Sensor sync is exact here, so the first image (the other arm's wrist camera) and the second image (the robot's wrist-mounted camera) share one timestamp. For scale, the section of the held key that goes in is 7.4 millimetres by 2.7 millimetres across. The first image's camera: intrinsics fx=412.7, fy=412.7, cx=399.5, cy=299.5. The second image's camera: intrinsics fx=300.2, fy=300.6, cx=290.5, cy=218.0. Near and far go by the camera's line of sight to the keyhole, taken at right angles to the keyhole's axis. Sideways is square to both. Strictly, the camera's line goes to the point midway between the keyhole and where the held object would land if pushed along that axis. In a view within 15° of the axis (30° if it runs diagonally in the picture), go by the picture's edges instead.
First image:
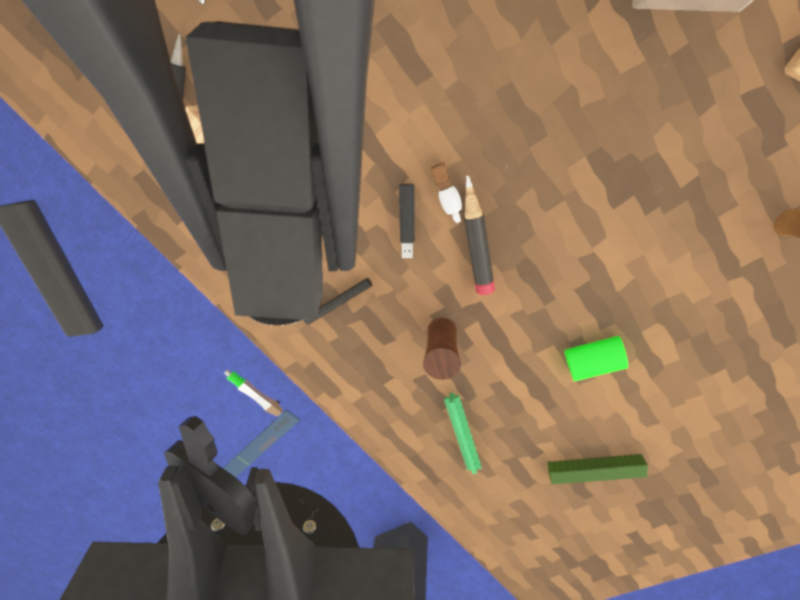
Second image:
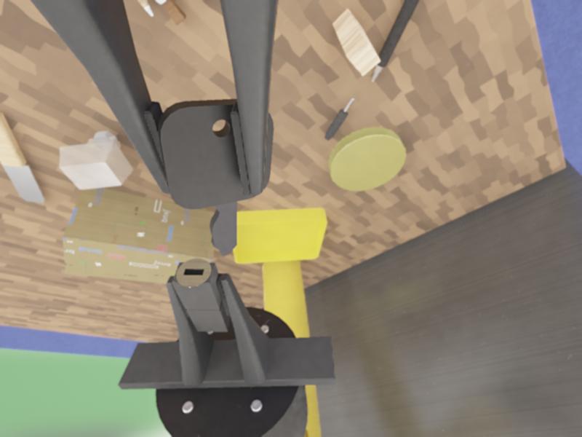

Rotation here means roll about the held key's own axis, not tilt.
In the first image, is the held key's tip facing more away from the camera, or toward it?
toward
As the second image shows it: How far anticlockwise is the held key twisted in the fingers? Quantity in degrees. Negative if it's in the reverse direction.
29
